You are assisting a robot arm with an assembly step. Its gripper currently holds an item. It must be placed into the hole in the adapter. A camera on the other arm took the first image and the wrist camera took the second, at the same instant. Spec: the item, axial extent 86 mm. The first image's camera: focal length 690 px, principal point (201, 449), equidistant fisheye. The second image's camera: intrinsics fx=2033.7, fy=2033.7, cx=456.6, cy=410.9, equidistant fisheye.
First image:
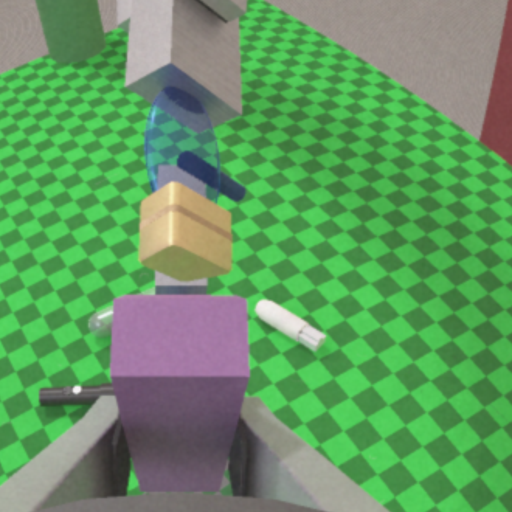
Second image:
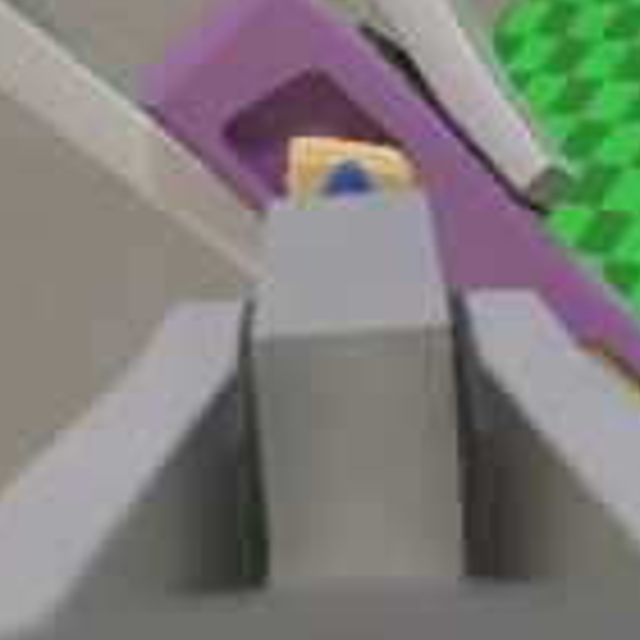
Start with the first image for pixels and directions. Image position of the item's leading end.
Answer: (182, 266)
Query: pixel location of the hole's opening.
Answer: (180, 338)
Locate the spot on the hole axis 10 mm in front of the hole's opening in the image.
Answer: (181, 294)
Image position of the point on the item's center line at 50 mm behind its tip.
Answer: (185, 82)
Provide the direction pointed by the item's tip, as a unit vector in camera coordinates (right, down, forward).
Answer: [0.00, 0.99, -0.14]
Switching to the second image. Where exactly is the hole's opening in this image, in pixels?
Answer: (321, 152)
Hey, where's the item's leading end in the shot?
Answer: (352, 219)
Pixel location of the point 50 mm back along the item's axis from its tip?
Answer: (357, 355)
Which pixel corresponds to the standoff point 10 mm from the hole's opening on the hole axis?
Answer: (329, 178)
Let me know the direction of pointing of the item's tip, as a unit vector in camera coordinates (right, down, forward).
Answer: [-0.06, -0.33, 0.94]
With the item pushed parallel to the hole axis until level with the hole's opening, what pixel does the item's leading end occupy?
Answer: (336, 169)
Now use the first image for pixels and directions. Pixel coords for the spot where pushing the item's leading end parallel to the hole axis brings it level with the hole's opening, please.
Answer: (182, 344)
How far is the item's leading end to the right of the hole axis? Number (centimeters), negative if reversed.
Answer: 0.02
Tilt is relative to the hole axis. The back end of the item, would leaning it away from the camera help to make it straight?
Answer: Yes
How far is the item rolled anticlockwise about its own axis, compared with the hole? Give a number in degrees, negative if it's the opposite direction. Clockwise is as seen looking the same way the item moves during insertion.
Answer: -41
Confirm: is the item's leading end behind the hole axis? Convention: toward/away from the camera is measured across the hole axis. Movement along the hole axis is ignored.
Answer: yes
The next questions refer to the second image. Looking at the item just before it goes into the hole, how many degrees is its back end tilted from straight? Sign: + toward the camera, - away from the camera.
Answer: +6°
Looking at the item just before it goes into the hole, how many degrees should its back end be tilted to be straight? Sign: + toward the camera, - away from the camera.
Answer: -6°
